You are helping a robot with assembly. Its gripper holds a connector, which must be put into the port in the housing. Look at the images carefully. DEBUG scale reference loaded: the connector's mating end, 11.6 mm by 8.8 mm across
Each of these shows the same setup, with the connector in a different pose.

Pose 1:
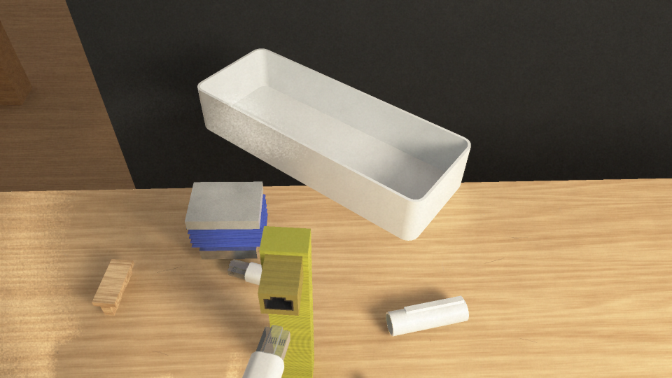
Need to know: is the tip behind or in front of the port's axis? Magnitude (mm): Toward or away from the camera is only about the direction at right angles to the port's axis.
Behind, 4 mm

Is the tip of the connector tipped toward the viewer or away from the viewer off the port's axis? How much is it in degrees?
Away, 6°

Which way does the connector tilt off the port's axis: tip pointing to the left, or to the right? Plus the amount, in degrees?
Right, 10°

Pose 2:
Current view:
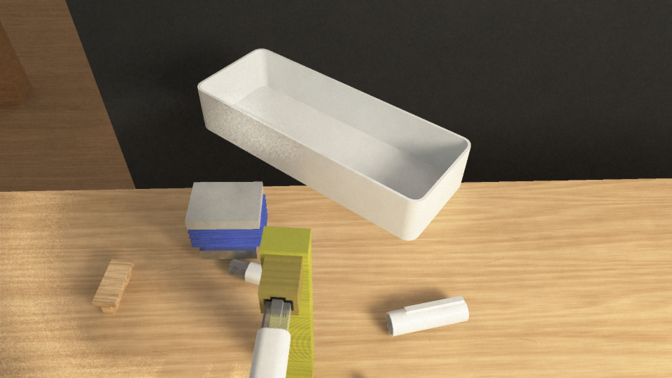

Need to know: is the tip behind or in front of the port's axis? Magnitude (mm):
0 mm

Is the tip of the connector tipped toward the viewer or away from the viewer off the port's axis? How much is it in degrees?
0°

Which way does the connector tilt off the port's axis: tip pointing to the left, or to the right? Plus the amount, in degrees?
0°
